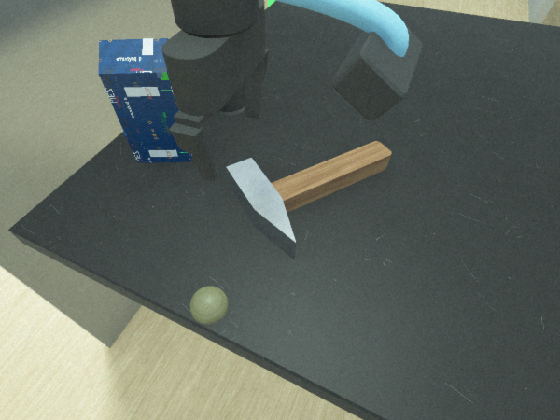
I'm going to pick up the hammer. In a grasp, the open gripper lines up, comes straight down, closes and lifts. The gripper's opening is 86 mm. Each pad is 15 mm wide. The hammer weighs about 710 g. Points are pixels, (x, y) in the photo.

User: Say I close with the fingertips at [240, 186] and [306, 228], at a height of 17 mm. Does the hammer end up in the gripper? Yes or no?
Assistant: No
